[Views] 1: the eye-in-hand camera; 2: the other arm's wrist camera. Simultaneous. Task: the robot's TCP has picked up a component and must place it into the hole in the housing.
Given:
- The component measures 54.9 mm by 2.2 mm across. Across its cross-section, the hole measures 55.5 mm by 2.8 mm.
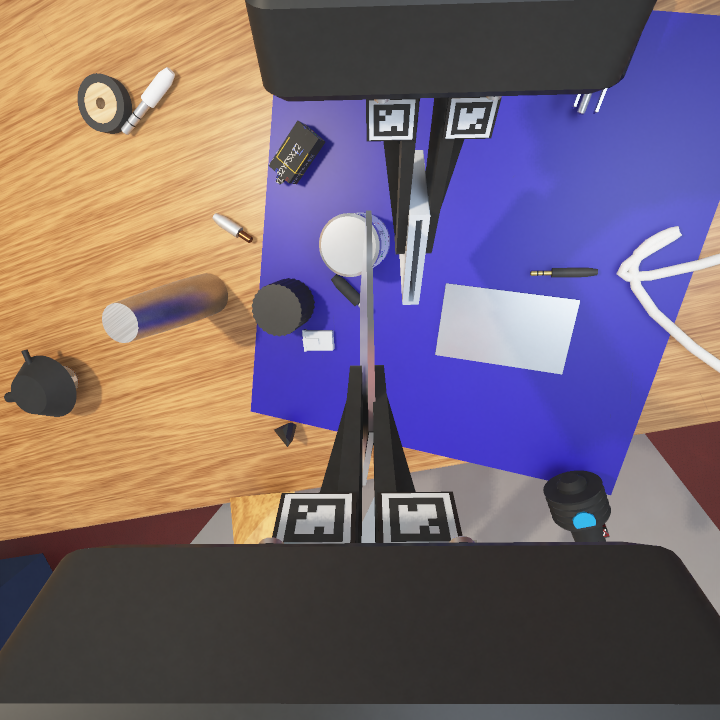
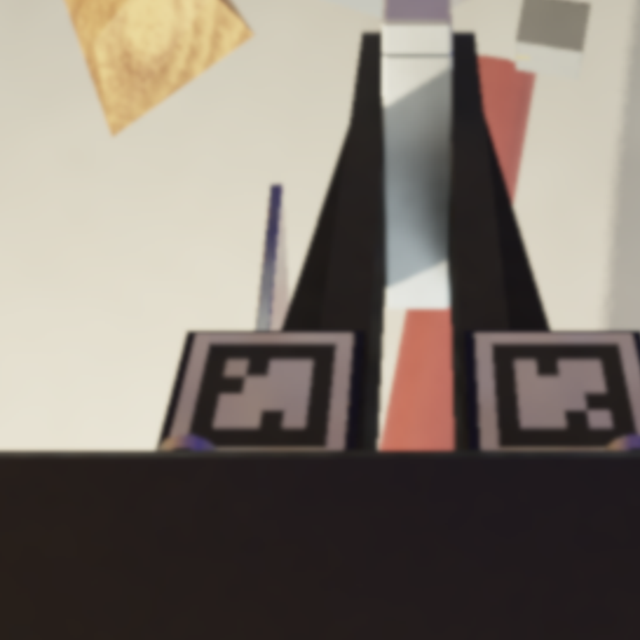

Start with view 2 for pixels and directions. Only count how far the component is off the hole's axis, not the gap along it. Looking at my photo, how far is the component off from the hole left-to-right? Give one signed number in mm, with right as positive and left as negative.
-24.3 mm
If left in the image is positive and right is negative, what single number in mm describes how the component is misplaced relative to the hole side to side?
+24.3 mm
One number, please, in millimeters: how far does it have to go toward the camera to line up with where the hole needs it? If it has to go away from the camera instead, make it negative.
-11.4 mm
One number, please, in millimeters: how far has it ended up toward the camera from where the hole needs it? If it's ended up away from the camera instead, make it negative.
+11.4 mm
